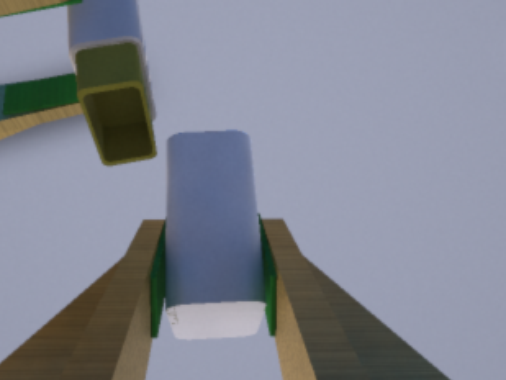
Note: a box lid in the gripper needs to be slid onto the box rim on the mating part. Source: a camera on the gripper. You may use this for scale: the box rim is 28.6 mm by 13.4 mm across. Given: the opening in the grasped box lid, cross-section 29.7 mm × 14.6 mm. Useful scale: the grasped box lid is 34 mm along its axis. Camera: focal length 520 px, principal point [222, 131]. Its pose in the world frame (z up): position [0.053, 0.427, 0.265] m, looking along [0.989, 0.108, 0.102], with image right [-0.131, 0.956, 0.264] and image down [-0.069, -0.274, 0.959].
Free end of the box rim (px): [120, 127]
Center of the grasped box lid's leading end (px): [209, 168]
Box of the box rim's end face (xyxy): [74, 79, 158, 167]
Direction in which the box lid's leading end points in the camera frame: [-0.05, -0.85, 0.52]
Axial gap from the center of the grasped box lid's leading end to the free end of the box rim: 0.0102 m
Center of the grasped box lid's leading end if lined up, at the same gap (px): [124, 164]
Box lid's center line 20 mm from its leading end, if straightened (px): [227, 248]
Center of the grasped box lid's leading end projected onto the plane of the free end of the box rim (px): [201, 132]
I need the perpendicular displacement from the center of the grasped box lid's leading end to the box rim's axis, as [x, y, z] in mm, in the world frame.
[-5.1, -17.4, -6.6]
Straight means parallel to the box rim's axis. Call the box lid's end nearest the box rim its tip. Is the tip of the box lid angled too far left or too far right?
Too far right
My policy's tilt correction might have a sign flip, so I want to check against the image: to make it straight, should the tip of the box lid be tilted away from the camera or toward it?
The tip should be tilted away from the camera.
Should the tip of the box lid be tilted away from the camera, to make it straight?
Yes
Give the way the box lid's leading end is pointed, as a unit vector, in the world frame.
[0.58, 0.24, -0.78]
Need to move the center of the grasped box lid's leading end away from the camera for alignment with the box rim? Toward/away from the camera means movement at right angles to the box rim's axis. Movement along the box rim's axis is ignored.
No
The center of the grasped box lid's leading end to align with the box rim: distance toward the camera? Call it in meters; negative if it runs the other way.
+0.0069
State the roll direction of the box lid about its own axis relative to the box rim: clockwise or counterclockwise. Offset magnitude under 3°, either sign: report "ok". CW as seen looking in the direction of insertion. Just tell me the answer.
ok
